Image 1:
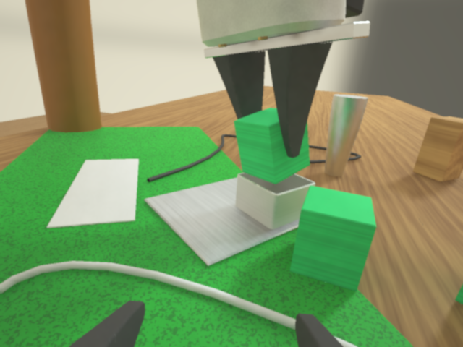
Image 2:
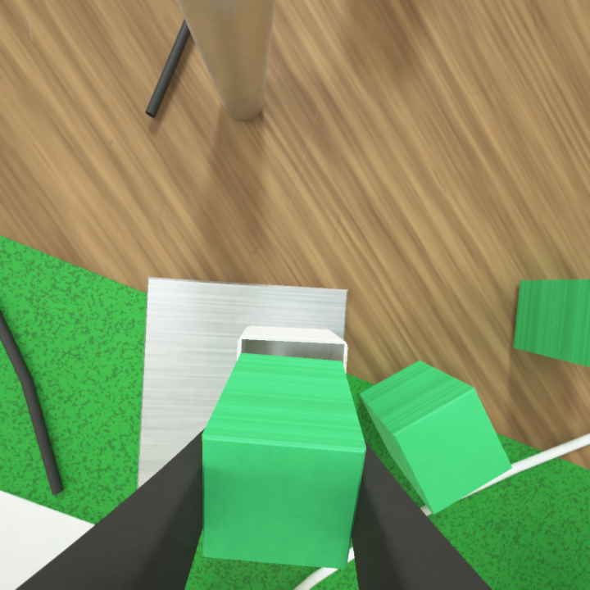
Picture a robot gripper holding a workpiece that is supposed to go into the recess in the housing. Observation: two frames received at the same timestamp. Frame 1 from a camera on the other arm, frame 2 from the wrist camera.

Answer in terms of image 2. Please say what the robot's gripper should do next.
Tilt the workpiece's rear end 8° to the right and 11° nearer to the camera, pivoting on its leading end. Then guide it straight in.

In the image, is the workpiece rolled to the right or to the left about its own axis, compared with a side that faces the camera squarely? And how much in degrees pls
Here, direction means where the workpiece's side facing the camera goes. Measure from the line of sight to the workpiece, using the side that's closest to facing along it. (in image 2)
0°
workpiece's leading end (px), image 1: (275, 169)
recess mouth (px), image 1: (275, 178)
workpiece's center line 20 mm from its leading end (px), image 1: (272, 141)
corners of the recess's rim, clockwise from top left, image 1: (238, 174), (275, 166), (314, 182), (276, 194)
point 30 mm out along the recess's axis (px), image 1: (281, 136)
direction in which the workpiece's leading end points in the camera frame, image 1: [0.17, 0.89, 0.43]
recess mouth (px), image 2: (290, 392)
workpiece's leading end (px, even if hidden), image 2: (287, 400)
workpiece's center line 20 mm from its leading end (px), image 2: (284, 445)
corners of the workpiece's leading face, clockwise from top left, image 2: (243, 353), (339, 361), (329, 442), (240, 435)
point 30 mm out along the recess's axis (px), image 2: (298, 436)
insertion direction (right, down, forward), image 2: [-0.08, -0.03, 1.00]
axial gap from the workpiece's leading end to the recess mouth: 6.3 mm
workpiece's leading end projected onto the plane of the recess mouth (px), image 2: (286, 393)
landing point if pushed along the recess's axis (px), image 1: (274, 177)
